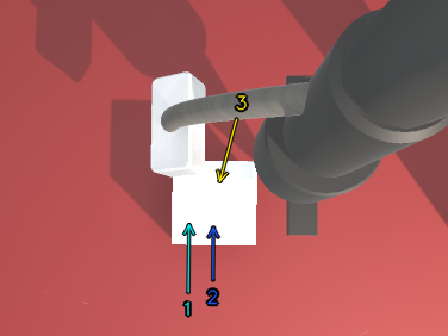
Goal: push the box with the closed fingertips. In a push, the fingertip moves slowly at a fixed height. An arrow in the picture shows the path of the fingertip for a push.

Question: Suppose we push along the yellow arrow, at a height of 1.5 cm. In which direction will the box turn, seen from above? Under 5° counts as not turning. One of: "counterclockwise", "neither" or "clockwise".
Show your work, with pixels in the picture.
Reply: The push goes from [236, 118] to [219, 181].
In the picture, it goes mostly down.
The center of mass is at [213, 205].
The push's line passes through the center of mass.
Pushing down, through the center of mass, slides it with almost no turn.
Answer: neither
